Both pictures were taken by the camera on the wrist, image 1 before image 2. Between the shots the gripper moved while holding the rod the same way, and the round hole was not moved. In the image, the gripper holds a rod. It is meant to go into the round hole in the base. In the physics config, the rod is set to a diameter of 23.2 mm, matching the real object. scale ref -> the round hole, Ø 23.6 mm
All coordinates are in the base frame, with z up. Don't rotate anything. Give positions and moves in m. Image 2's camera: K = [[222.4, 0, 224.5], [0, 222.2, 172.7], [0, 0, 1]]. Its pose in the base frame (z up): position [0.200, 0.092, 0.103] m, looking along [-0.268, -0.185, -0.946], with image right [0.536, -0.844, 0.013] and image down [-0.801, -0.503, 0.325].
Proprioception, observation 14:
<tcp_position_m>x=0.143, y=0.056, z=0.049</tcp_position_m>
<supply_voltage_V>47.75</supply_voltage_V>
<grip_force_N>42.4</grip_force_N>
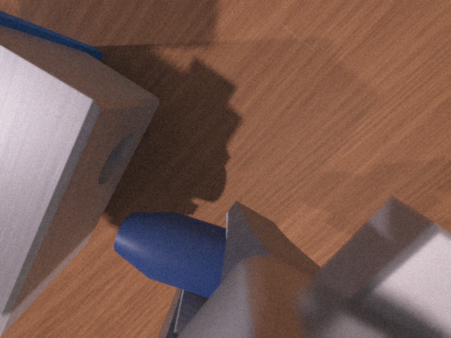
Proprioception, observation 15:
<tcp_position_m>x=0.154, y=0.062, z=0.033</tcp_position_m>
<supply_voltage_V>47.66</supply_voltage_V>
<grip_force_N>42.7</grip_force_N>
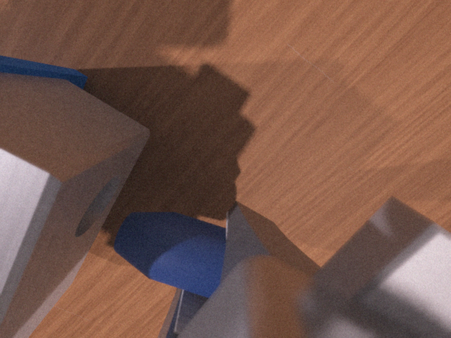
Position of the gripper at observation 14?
x=0.143, y=0.056, z=0.049
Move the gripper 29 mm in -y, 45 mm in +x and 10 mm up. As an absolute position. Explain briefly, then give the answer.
Now at x=0.154, y=0.062, z=0.033
Move by x=0.045, y=-0.029, z=0.010
x: 0.154 + 0.045 = 0.199
y: 0.062 - 0.029 = 0.033
z: 0.033 + 0.010 = 0.043
So: x=0.199, y=0.033, z=0.043
